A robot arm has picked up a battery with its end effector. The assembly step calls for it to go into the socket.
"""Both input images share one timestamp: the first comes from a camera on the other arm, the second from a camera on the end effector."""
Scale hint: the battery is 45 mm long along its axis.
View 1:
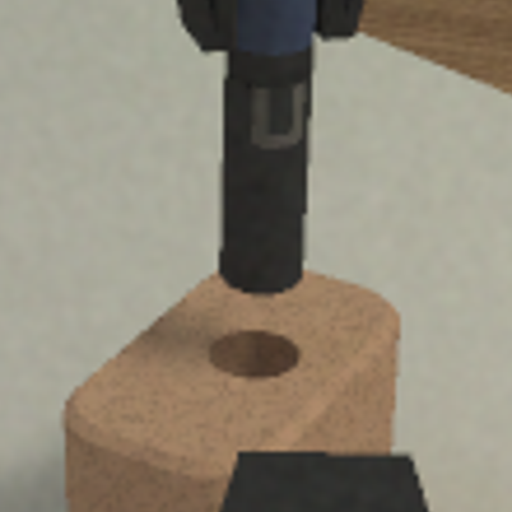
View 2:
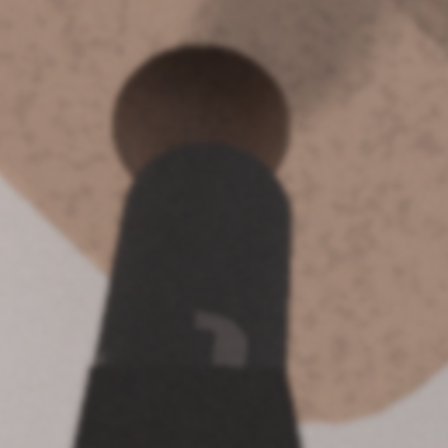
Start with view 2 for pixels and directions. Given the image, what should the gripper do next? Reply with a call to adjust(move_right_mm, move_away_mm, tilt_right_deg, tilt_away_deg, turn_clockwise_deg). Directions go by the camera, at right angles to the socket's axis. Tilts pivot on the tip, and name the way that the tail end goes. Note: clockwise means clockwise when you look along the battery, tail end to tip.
adjust(-0.7, -0.9, 2, 0, 0)
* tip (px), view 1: (261,275)
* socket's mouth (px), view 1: (254,354)
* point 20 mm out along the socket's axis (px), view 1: (257,215)
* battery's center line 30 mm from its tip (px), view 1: (269,58)
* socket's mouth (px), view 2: (201,127)
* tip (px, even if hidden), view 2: (207,218)
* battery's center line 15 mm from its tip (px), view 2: (193,343)
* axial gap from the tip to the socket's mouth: 11.1 mm
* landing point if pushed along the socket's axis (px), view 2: (211,139)
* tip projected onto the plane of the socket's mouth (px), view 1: (259,350)

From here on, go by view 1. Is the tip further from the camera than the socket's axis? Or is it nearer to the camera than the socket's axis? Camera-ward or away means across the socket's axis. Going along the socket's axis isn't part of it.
further

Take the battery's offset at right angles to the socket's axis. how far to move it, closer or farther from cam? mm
closer, 0.9 mm
